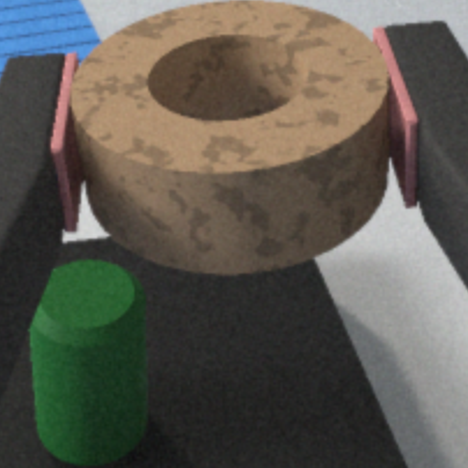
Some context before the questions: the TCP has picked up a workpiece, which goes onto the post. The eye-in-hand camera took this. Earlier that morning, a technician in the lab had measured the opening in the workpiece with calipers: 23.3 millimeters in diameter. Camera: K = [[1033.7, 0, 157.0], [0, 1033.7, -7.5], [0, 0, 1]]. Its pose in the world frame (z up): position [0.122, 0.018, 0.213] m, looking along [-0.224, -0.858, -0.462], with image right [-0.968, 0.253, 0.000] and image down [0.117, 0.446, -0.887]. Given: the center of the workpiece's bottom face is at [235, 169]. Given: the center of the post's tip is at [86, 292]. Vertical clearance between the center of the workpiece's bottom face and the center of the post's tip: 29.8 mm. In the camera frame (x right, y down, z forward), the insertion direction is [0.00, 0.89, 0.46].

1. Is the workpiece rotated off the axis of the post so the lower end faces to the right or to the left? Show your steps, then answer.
Lower end at [235, 169]
10 mm back along its center line: [230, 115]
If it were straight, that would be at [237, 115]
The difference has a component of 6.9 px to the left
At about 6.74 px/mm, that's 6.9 / 6.74 = 1.0 mm
Its tail end leans asin(1.0 / 10) = 6° that way, so its lower end points to the right
Answer: Right

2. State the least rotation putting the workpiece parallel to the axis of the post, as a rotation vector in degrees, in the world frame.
[-2, -6, 0]

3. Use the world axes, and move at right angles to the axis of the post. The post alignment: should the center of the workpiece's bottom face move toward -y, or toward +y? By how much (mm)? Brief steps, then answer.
Move to the right ≈ -23.9 mm, along [-0.97, 0.25, 0.00]
Move away from the viewer ≈ 5.2 mm, along [-0.25, -0.97, 0.00]
y: -23.9 × 0.25 + 5.2 × -0.97 = -11.0 mm
Answer: -y, 11.0 mm

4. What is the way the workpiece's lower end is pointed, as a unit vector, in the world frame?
[-0.10, 0.03, -0.99]

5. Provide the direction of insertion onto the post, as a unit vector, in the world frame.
[0.00, 0.00, -1.00]

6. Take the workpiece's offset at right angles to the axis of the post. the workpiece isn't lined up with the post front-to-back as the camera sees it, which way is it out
forward, toward the camera

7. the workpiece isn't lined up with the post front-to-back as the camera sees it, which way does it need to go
back, away from the camera

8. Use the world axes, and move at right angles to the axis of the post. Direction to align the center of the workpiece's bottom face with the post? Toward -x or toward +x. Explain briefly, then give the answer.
Move to the right ≈ -23.9 mm, along [-0.97, 0.25, 0.00]
Move away from the viewer ≈ 5.2 mm, along [-0.25, -0.97, 0.00]
x: -23.9 × -0.97 + 5.2 × -0.25 = 21.9 mm
Answer: +x

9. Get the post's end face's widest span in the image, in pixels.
95 px

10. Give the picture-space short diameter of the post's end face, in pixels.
68 px

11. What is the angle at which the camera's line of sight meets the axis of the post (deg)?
46 deg

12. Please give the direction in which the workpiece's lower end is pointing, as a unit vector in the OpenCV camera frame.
[0.10, 0.88, 0.46]

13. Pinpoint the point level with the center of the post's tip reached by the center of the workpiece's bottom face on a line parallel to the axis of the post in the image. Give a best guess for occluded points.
[228, 315]
